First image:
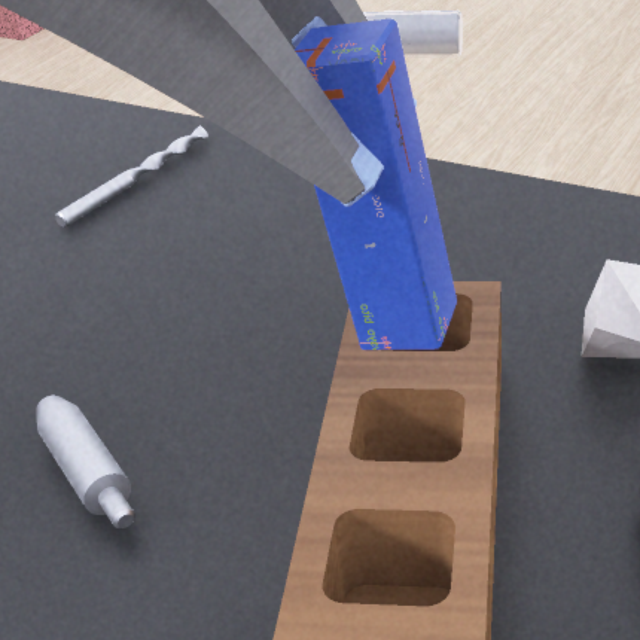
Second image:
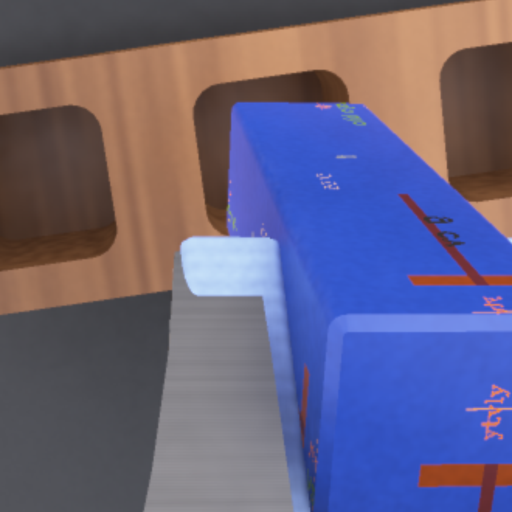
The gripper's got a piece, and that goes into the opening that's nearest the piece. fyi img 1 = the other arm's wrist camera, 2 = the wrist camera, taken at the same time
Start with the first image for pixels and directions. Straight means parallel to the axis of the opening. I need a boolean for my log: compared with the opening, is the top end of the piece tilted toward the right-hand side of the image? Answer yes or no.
no
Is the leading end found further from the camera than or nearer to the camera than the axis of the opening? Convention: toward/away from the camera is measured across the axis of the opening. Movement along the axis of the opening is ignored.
Further
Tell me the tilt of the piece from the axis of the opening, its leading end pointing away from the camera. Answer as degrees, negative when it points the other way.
-1.5
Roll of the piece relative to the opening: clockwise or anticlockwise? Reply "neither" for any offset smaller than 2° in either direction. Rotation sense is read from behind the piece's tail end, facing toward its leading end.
Clockwise
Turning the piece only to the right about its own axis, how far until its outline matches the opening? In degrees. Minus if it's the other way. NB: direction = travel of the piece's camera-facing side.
9.0
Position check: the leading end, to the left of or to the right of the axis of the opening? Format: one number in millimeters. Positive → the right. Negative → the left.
2.0
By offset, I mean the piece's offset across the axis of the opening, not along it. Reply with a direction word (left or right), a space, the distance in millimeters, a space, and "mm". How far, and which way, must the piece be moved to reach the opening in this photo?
left 2.0 mm
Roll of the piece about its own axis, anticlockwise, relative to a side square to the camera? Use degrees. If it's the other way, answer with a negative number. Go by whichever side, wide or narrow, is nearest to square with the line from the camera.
-22.2
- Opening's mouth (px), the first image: (408, 423)
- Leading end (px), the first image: (410, 326)
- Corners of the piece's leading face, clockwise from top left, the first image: (384, 305), (454, 303), (437, 349), (364, 350)
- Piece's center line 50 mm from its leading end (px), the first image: (355, 106)
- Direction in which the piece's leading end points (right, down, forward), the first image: [0.22, 0.79, 0.57]
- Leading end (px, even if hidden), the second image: (295, 167)
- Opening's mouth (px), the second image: (276, 154)
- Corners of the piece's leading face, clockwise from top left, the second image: (237, 106), (360, 108), (350, 224), (232, 224)
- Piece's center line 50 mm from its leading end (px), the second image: (400, 349)
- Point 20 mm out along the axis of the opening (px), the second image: (296, 173)
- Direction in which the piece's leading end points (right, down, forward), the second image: [-0.05, -0.32, 0.95]
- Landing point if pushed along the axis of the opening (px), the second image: (269, 143)
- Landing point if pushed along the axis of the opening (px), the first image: (416, 421)
